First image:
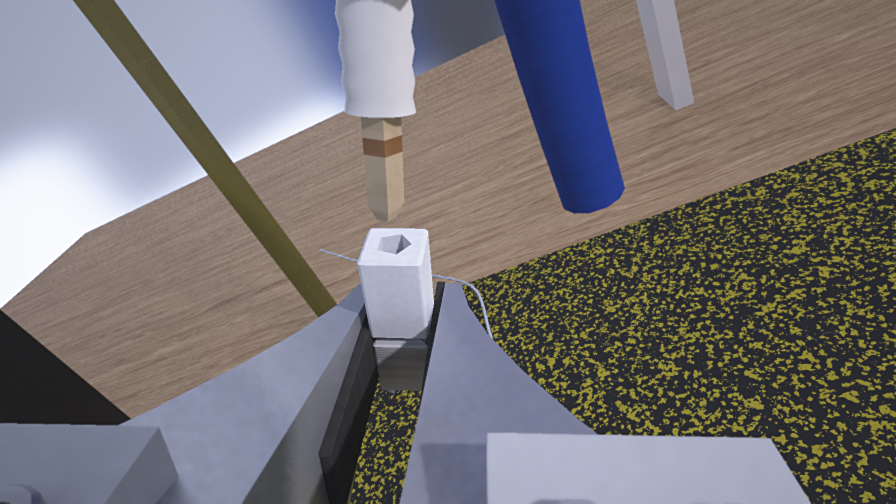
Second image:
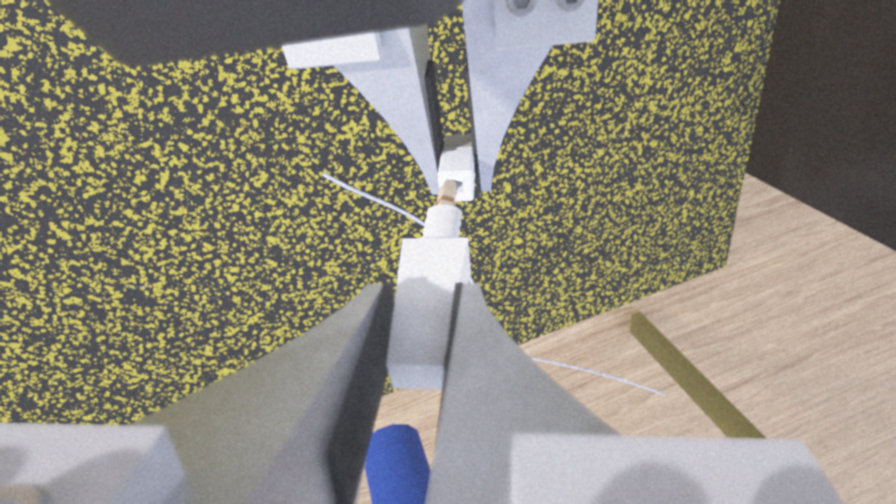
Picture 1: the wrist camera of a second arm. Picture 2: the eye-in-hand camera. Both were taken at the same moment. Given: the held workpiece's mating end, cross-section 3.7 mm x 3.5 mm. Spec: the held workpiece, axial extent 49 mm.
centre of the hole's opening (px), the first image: (393, 243)
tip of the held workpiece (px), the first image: (386, 217)
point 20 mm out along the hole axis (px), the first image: (371, 72)
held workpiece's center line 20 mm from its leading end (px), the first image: (373, 3)
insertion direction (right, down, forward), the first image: [0.04, 0.80, 0.60]
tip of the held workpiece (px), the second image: (449, 182)
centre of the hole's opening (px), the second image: (455, 187)
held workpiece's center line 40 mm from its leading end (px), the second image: (425, 329)
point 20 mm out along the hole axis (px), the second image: (450, 234)
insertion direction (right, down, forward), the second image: [0.06, -0.56, 0.83]
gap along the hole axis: 6.5 mm
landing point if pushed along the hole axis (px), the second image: (451, 169)
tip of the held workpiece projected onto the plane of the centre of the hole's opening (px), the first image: (393, 266)

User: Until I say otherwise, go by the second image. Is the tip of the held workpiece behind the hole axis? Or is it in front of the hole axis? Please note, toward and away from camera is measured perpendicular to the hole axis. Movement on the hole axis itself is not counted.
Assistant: in front

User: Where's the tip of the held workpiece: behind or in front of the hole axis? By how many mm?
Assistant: in front, 4.1 mm

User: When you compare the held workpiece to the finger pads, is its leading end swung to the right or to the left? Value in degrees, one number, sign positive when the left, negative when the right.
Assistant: -2

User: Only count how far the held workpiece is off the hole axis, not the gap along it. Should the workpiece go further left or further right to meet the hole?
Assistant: right

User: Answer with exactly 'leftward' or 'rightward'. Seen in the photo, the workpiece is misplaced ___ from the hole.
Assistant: leftward

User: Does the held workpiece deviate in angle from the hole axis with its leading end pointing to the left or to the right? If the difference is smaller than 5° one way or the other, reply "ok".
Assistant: ok

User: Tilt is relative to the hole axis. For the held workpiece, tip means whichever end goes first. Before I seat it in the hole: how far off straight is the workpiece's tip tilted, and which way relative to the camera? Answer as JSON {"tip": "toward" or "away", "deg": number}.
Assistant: {"tip": "toward", "deg": 7}

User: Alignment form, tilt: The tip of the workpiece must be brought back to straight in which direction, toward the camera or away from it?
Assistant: The tip must be brought back 7° away from the camera.
